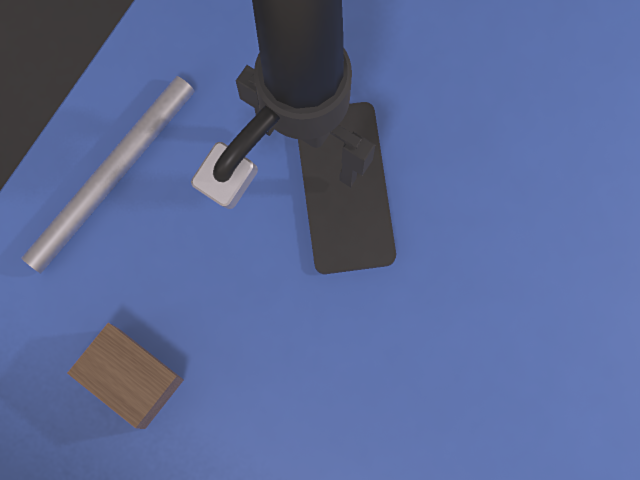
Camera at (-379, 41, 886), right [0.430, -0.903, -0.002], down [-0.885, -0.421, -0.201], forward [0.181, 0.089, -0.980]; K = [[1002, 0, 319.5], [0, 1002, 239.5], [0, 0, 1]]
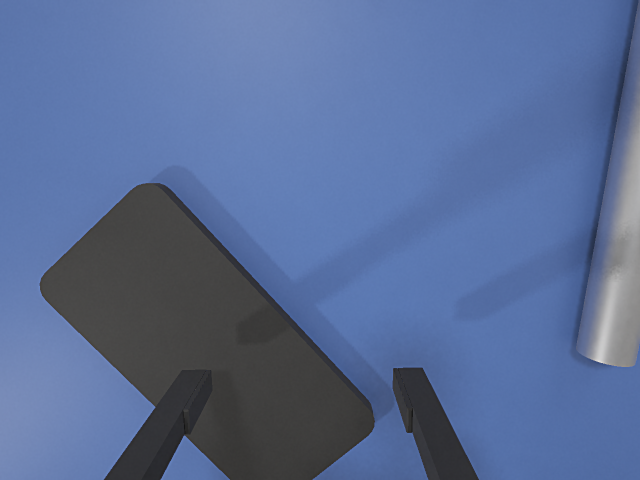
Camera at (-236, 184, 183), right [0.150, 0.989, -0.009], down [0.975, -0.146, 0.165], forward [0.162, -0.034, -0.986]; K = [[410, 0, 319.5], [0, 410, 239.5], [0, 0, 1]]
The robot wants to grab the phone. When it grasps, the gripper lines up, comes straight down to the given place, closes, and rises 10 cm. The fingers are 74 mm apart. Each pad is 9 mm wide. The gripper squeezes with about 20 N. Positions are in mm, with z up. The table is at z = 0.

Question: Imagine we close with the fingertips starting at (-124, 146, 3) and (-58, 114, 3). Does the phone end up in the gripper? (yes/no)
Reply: no
